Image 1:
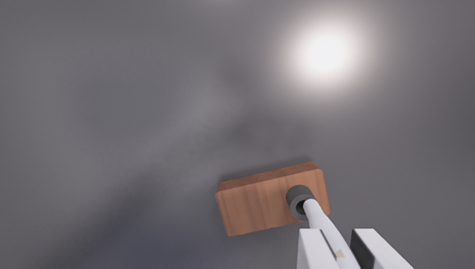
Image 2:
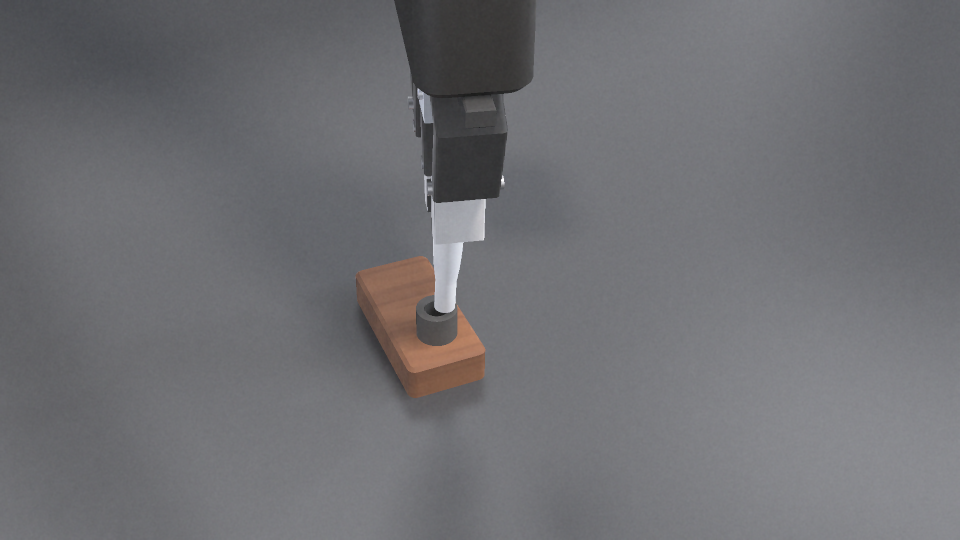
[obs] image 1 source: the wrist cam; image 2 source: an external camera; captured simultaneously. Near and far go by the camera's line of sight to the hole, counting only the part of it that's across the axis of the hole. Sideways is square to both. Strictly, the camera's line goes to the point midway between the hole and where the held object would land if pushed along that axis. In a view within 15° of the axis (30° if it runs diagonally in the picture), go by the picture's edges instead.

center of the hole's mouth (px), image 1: (304, 207)
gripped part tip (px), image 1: (310, 205)
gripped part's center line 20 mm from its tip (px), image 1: (321, 226)
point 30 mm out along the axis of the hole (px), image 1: (323, 245)
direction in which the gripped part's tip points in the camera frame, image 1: [0.07, -0.17, 0.98]
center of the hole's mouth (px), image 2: (436, 308)
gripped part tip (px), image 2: (444, 306)
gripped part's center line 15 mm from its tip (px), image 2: (446, 273)
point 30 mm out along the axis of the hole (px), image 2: (436, 244)
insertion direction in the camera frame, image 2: [-0.02, 0.78, 0.62]
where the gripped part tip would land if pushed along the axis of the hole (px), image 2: (444, 311)
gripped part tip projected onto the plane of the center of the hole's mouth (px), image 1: (309, 203)
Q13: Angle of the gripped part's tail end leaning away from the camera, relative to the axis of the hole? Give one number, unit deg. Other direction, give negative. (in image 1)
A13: -4
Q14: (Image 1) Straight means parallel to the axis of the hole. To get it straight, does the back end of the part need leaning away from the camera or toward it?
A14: Away from the camera
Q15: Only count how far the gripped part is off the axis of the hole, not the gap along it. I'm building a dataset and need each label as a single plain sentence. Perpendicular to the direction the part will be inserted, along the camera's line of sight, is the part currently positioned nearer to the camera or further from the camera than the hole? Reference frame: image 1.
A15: It is positioned nearer to the camera.
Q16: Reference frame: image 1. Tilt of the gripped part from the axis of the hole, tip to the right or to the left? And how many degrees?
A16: 1 degree right
